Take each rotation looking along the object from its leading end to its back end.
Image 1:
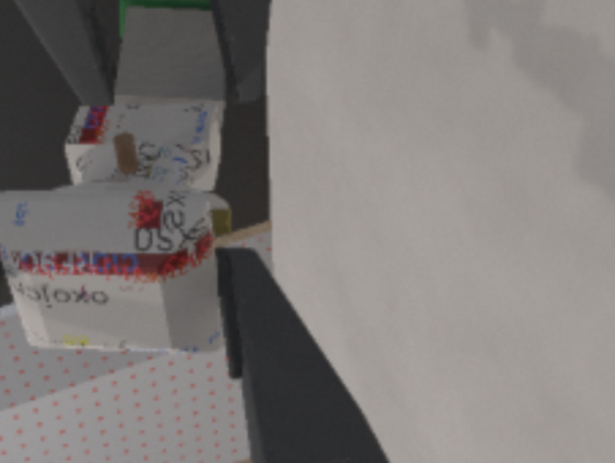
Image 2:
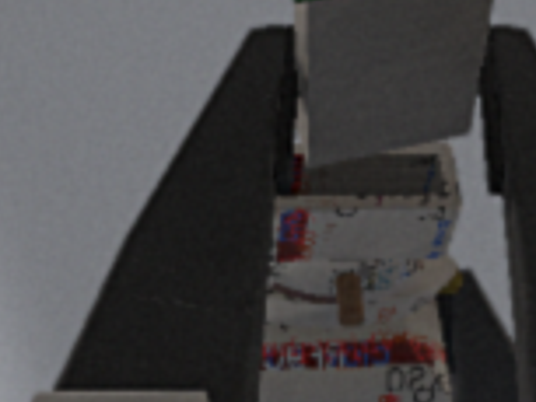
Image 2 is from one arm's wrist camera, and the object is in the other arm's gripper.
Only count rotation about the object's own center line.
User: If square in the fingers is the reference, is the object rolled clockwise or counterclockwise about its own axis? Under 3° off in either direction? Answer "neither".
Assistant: clockwise
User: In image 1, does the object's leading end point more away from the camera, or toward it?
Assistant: away
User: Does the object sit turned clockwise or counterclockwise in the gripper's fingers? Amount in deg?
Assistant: 9° clockwise
